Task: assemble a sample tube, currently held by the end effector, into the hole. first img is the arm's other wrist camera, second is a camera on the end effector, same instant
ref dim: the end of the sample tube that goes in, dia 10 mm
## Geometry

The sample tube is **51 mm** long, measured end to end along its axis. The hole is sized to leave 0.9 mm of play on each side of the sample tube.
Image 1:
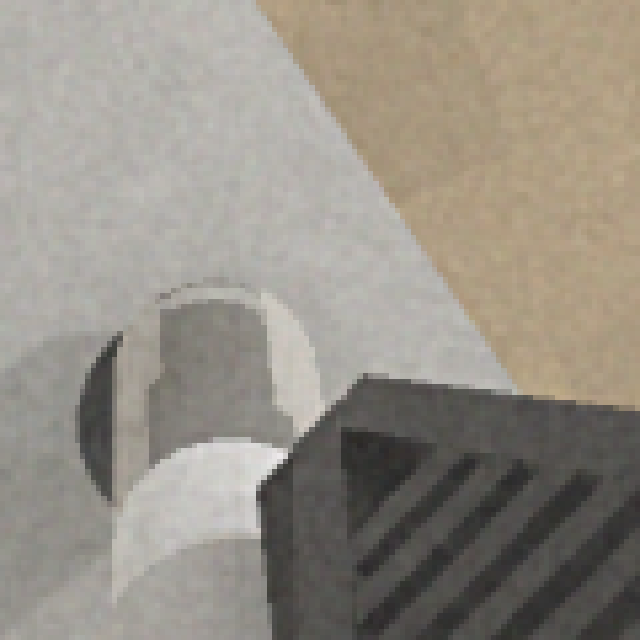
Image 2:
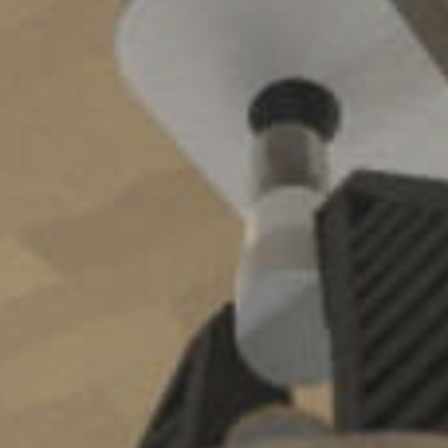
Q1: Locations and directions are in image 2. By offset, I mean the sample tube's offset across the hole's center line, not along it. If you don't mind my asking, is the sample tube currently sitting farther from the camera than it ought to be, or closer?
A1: farther

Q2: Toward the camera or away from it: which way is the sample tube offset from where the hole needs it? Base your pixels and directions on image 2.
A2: Away

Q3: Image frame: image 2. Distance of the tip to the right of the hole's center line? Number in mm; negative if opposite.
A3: -1.0

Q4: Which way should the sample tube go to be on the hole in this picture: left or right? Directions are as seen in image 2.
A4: right

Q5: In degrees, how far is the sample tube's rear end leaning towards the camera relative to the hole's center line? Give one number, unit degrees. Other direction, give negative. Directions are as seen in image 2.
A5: 20

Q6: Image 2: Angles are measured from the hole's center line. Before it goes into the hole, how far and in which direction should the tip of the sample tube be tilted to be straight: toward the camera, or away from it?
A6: 20° toward the camera

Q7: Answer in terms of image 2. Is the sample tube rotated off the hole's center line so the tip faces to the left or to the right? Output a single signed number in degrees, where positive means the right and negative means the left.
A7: -1

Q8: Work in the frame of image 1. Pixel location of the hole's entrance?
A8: [193, 422]

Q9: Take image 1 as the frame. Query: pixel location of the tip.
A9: [214, 371]

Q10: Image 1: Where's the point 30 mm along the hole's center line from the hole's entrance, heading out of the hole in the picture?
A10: [212, 411]

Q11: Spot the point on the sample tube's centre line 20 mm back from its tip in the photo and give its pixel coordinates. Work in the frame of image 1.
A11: [226, 511]

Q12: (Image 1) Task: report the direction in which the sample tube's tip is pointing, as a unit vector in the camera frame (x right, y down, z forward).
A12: [-0.07, -0.28, 0.96]

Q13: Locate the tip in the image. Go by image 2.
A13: [287, 159]

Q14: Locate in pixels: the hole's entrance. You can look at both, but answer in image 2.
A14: [294, 116]

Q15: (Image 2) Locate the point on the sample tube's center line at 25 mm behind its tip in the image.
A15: [293, 231]

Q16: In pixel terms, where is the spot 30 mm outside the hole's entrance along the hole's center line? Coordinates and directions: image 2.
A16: [299, 279]

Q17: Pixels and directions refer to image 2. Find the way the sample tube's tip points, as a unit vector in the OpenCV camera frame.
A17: [-0.07, -0.28, 0.96]

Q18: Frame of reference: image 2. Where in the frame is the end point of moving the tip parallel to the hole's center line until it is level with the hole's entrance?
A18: [287, 132]

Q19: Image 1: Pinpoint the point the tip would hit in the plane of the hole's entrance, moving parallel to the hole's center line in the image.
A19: [211, 374]
